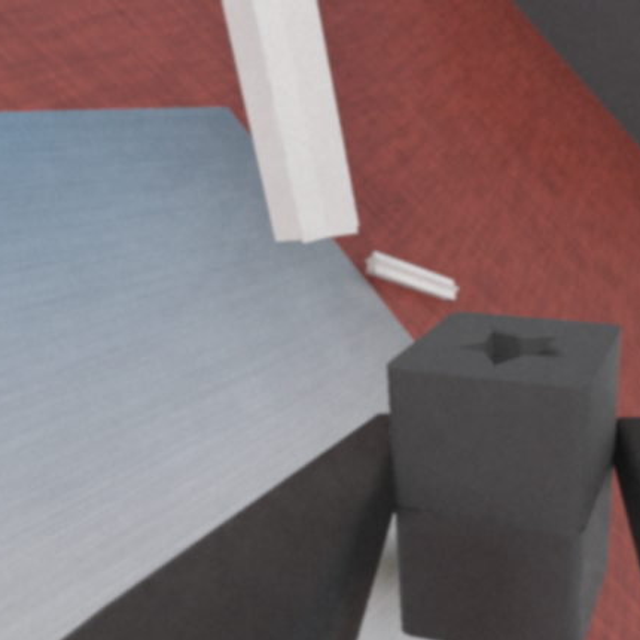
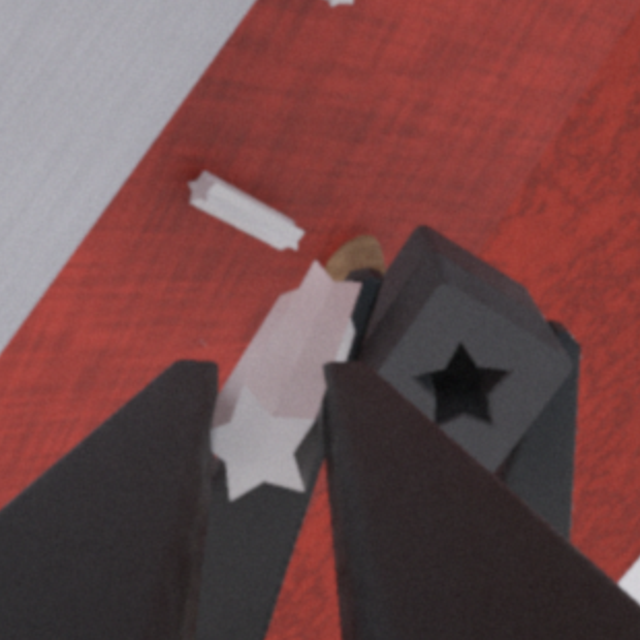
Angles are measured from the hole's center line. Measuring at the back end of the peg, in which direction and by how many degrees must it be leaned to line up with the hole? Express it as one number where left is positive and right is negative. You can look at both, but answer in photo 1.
-7°
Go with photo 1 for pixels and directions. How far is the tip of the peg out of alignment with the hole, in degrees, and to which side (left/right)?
7 degrees, right
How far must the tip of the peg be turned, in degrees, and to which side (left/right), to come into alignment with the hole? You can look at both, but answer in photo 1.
7 degrees, left
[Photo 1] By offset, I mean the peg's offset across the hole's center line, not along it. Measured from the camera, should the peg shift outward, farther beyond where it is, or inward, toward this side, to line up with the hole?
Inward
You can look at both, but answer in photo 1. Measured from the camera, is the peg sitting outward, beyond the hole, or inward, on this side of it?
Outward
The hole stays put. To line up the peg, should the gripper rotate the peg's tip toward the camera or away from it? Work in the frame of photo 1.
Rotate the tip 3° away from the camera.
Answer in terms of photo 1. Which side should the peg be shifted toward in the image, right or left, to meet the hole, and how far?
Right, 23.3 mm
